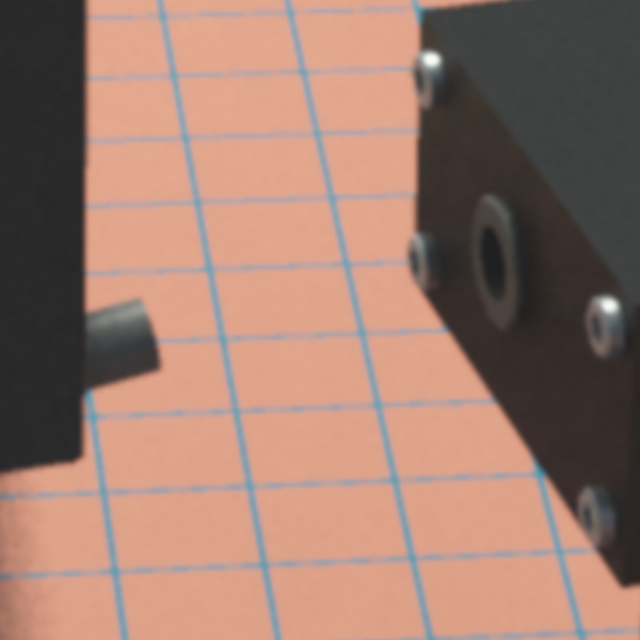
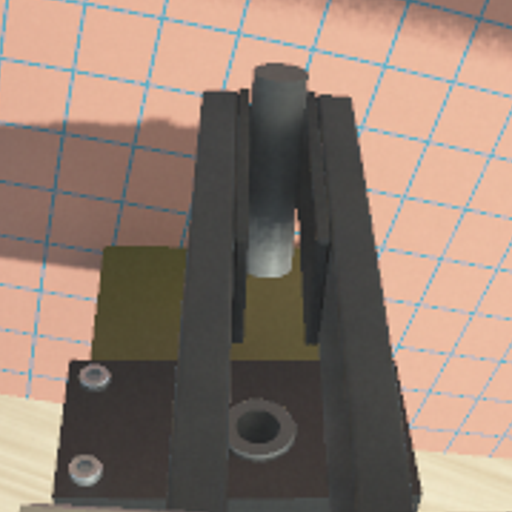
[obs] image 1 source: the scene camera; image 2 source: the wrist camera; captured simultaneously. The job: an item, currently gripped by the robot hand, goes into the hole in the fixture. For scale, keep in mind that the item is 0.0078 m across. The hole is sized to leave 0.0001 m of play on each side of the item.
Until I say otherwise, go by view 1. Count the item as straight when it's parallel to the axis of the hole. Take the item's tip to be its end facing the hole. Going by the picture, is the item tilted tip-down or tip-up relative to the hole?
tip-up
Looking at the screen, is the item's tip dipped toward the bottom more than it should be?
No
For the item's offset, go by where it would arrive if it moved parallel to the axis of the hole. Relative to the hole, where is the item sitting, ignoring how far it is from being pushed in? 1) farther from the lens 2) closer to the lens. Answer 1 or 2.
1
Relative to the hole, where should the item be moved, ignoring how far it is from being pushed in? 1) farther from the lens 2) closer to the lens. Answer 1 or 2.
2
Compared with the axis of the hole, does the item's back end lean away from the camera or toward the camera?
away
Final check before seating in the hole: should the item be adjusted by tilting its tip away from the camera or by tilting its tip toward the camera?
It should be adjusted by tilting its tip 6° away from the camera.
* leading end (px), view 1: [149, 334]
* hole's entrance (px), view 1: [493, 263]
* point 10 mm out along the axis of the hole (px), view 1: [401, 277]
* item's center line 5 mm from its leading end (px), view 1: [102, 347]
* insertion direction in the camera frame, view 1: [0.93, -0.16, 0.32]
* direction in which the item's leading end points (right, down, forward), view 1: [0.94, -0.28, 0.22]
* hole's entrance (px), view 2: [258, 426]
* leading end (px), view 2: [266, 264]
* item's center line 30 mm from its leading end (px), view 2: [280, 82]
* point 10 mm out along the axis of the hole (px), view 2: [260, 390]
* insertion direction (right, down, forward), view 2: [-0.05, 0.77, 0.63]
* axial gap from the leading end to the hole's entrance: 36.9 mm
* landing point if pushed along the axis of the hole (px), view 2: [256, 417]
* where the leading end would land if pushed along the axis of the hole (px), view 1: [493, 283]
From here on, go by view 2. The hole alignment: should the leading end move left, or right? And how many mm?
right, 0.4 mm
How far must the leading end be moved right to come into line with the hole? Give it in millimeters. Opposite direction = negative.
0.4
